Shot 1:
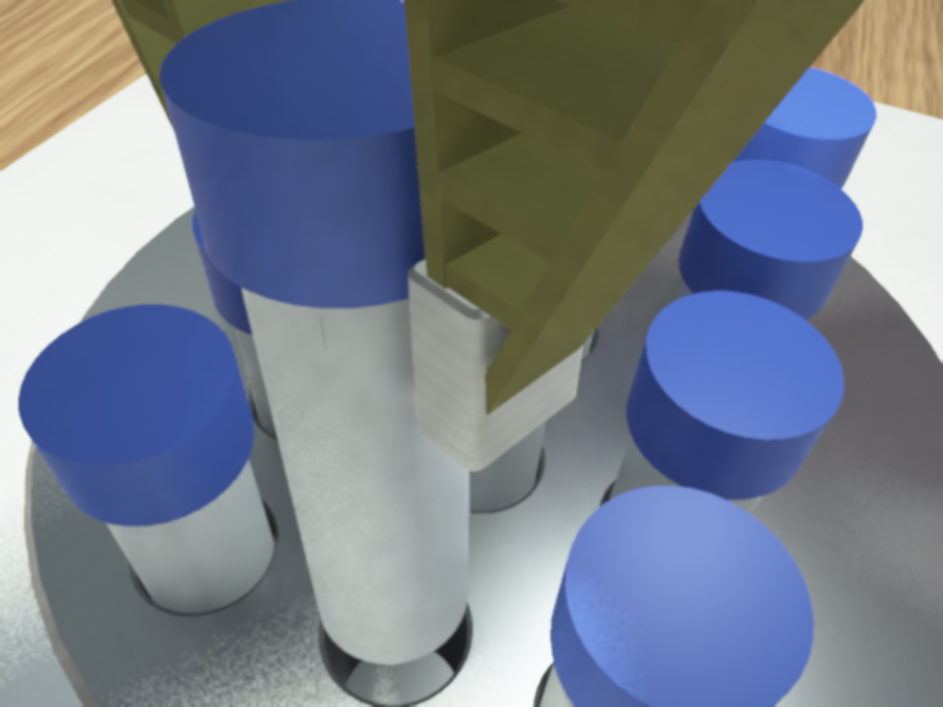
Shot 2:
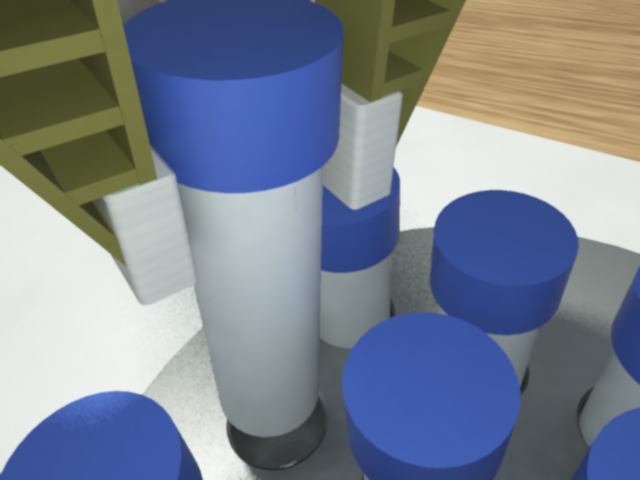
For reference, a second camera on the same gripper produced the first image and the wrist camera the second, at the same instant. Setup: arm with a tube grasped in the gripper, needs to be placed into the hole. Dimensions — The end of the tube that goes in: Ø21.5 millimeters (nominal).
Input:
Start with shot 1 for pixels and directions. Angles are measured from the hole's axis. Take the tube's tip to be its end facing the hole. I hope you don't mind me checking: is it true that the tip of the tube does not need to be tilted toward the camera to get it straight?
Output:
Yes

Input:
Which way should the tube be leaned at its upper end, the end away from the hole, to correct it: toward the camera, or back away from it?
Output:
Toward the camera

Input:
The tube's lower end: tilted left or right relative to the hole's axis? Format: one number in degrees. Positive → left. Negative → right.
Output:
-1

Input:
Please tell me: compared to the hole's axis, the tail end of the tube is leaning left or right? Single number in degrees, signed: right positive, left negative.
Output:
-1

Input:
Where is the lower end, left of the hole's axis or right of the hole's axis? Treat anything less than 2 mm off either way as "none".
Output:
none

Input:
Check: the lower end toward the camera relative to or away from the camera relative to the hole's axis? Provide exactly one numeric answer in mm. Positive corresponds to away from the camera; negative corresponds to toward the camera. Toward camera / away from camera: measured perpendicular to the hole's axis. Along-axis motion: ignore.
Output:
0.0

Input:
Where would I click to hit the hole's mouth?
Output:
[396, 628]

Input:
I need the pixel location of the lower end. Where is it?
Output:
[393, 595]

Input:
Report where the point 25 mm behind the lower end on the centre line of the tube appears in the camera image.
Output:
[382, 490]

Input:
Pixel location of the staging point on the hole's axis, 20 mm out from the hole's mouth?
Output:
[392, 570]

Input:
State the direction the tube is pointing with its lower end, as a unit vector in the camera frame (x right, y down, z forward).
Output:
[-0.01, 0.73, 0.69]

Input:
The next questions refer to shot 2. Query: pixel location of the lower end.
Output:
[269, 392]

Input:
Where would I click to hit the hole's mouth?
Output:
[277, 418]

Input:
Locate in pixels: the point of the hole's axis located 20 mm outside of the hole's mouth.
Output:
[263, 372]

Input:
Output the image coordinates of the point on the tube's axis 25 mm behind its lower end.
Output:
[262, 320]

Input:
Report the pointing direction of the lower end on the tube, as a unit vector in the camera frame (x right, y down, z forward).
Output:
[-0.01, 0.73, 0.69]

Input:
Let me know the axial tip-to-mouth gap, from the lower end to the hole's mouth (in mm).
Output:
12.0

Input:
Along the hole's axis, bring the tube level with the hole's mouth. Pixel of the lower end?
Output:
[277, 418]

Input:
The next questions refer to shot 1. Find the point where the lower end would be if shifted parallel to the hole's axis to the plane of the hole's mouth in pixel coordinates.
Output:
[396, 628]
